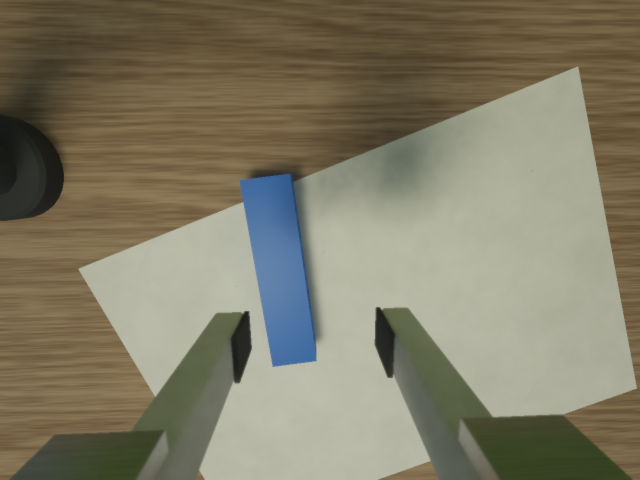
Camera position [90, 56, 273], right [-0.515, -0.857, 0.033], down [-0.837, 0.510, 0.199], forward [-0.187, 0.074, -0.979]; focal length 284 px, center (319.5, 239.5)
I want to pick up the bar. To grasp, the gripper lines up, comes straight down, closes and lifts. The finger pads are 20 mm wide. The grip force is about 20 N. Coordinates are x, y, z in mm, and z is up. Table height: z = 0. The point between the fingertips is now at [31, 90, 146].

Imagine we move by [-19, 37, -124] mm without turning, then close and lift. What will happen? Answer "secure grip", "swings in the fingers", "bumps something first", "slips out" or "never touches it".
secure grip
